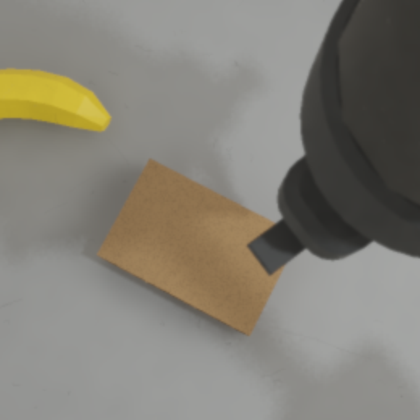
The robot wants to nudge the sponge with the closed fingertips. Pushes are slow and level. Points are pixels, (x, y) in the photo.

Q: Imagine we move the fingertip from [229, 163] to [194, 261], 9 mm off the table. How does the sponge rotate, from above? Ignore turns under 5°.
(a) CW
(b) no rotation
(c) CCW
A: b
